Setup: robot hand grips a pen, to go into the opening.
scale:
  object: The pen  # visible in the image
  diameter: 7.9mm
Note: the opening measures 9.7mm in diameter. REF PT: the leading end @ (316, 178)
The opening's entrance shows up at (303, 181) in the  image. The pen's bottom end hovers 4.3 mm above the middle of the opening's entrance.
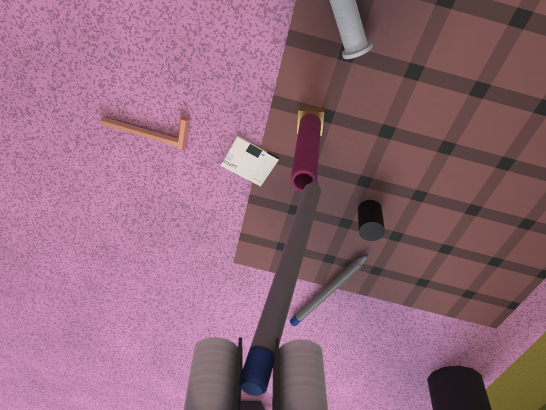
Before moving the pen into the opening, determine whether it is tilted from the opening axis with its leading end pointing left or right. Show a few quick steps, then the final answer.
Leading end at (316, 178)
50 mm back along its center line: (295, 246)
If it were straight, that would be at (310, 252)
The difference has a component of 15.9 px left
At about 2.65 px/mm, that's 15.9 / 2.65 = 6.0 mm
Its rear end leans asin(6.0 / 50) = 7° that way, so its leading end points right
=> right
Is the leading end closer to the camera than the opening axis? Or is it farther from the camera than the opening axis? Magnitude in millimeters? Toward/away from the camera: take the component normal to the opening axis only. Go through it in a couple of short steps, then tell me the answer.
Leading end at (316, 178), opening at (303, 181)
Gap along the axis ≈ 4.3 mm
Pushed straight in, it lands at (316, 173)
Its miss has a component of 8.7 px closer to the camera
Scale that way ≈ 1.71 px/mm
Offset = 8.7 / 1.71 = 5.1 mm
=> closer, 5.1 mm
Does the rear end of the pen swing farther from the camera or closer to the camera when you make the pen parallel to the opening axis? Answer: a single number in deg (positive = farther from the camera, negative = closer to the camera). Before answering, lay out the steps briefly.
If it were straight, the pen would be seen about 34° from end-on
It's seen about 32° from end-on
Its rear end leans 34 - 32 = 2° closer to the camera, so its leading end points farther from the camera
=> 2
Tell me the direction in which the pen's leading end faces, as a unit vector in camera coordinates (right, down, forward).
[0.24, -0.56, 0.79]
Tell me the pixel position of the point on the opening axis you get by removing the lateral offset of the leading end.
(303, 186)
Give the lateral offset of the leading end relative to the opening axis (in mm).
7.8 mm
